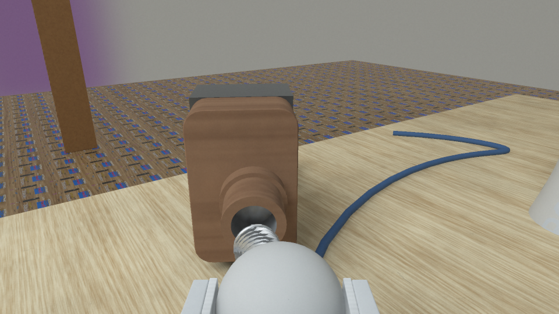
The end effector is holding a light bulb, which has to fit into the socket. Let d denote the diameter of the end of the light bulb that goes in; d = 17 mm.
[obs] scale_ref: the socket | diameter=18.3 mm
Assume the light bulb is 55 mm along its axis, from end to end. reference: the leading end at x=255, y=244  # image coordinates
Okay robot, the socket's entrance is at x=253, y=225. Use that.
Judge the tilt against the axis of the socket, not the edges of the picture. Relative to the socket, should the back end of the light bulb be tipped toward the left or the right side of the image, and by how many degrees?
Toward the left side, 10 degrees
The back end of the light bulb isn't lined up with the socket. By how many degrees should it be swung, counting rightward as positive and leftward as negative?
-10°
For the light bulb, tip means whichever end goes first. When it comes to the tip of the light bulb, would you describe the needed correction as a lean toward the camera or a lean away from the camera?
Toward
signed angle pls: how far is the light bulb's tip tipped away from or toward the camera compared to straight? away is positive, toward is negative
+8°
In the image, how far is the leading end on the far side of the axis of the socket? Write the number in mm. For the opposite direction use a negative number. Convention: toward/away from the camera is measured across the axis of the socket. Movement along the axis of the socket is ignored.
-0.7
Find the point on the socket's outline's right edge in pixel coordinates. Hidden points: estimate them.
x=276, y=225
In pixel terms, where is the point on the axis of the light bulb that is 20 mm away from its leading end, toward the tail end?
x=267, y=272
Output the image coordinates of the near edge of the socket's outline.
x=253, y=205
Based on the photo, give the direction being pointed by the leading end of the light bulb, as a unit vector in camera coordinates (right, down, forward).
[-0.24, -0.24, 0.94]
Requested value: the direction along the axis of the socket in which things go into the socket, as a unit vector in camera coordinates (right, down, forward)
[-0.07, -0.37, 0.93]
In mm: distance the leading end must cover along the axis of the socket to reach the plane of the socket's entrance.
13.9 mm
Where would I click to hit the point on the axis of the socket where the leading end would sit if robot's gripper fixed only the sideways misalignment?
x=254, y=246
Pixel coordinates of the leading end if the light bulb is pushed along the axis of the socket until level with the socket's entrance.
x=255, y=224
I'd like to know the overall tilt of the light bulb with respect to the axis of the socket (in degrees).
12
